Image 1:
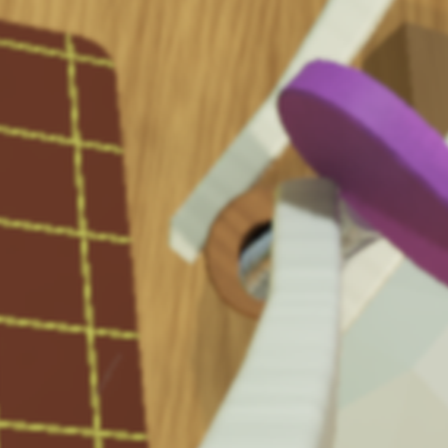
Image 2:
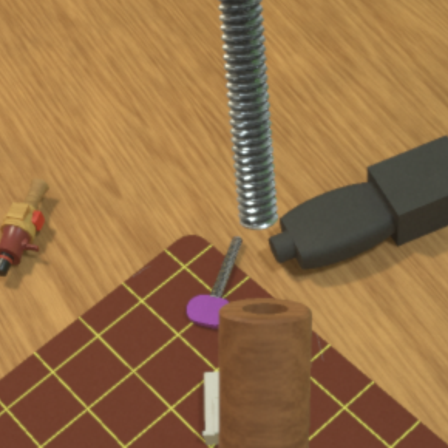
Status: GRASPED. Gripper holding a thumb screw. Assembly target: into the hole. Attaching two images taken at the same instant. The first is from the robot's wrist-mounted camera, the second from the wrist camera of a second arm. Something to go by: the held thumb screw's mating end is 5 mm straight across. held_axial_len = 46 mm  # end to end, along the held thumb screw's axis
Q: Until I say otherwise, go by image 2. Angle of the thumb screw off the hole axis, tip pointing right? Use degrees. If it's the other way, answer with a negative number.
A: 4.8
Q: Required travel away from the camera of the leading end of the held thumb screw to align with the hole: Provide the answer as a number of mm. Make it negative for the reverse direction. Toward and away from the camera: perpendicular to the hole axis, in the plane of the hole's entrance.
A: -1.0
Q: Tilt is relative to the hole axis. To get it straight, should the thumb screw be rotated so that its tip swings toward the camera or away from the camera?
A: Toward the camera
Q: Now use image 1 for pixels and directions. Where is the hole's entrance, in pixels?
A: [271, 253]
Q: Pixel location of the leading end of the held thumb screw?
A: [266, 272]
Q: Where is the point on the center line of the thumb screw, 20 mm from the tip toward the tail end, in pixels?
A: [327, 232]
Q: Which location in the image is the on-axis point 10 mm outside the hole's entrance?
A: [267, 255]
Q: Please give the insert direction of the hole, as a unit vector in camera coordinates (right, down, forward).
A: [-0.01, 0.12, 0.99]
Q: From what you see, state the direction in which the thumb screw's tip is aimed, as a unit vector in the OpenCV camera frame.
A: [-0.27, 0.28, 0.92]
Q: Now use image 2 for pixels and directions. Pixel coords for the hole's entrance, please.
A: [265, 308]
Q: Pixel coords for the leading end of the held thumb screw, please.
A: [258, 221]
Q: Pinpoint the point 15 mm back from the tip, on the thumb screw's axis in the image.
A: [248, 105]
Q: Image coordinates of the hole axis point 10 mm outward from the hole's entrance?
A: [266, 230]
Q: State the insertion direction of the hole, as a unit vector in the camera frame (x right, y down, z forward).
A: [0.00, 0.96, 0.29]
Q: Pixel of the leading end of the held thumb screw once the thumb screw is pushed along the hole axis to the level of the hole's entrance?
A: [257, 306]
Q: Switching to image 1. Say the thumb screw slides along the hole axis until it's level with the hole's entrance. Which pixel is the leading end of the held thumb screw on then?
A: [271, 269]
